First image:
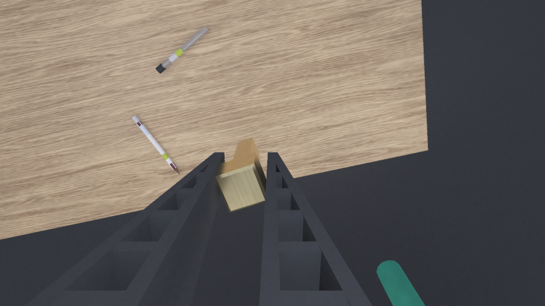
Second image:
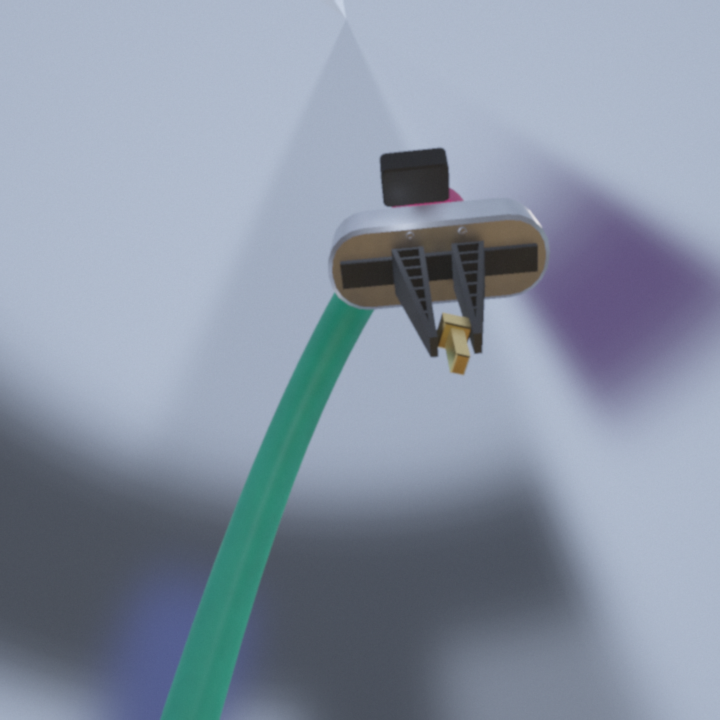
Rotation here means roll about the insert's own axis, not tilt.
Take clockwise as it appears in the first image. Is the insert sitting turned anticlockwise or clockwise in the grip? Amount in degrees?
19° anticlockwise
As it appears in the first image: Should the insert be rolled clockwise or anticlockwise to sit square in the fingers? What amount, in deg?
19° clockwise
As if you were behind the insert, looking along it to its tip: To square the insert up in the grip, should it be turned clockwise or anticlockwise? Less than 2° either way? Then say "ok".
clockwise
